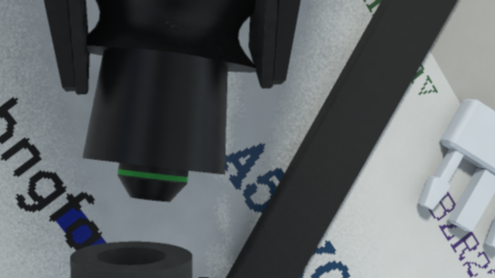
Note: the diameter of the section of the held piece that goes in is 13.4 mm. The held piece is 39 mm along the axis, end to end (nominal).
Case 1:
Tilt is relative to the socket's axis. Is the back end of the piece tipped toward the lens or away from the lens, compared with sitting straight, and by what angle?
Away from the lens, 8°
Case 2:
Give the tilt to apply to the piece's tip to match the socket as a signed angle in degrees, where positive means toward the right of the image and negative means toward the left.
+7°
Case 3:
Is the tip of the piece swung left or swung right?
It's swung left.
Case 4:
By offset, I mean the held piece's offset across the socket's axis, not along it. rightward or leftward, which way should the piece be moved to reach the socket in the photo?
leftward
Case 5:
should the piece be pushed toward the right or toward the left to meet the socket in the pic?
toward the left
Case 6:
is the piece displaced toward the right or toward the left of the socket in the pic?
toward the right
